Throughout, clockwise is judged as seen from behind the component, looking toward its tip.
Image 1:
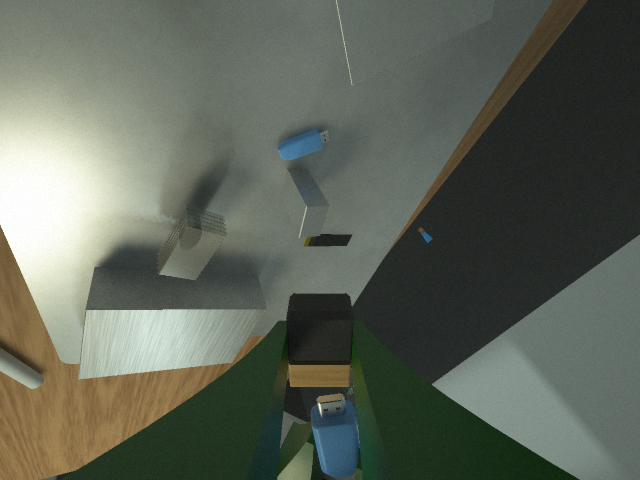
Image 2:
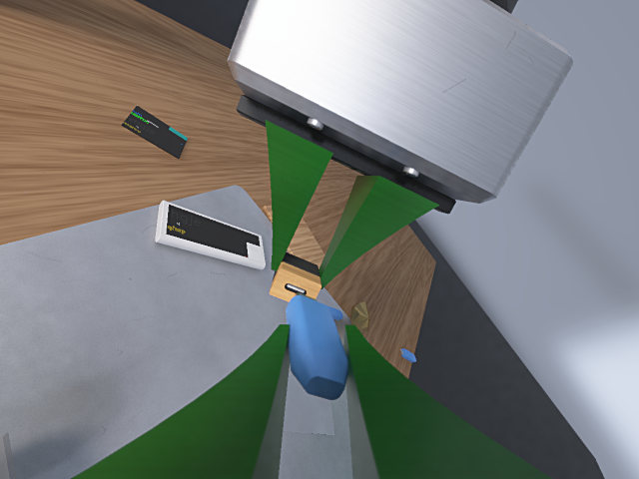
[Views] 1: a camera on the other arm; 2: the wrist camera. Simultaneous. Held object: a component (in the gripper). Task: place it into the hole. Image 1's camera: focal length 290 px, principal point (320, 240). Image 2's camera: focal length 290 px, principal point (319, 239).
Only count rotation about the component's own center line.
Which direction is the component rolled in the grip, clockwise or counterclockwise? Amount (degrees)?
clockwise, 27°
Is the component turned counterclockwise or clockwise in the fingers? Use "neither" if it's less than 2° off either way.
clockwise
